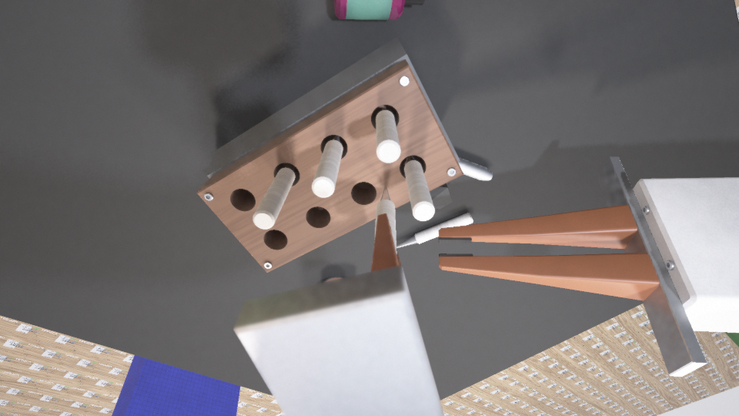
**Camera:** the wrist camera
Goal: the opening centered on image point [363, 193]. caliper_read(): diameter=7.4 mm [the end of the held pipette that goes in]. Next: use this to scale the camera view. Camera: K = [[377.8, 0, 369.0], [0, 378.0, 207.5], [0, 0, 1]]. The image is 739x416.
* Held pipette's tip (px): [385, 188]
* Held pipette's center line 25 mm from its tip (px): [385, 208]
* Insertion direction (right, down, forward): [0.01, -0.47, 0.88]
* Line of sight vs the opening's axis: 25.8°
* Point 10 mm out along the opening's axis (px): [363, 201]
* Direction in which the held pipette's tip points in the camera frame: [0.04, -0.48, 0.88]
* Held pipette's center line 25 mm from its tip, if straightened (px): [387, 208]
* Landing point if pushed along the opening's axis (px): [385, 188]
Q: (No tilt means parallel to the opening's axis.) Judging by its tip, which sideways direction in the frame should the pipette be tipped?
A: Left
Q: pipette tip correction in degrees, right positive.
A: -1.9
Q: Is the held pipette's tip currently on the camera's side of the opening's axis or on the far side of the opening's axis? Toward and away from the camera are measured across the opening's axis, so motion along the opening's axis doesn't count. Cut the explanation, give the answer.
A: Camera's side
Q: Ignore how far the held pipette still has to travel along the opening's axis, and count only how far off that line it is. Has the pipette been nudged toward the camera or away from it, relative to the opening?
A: Toward it
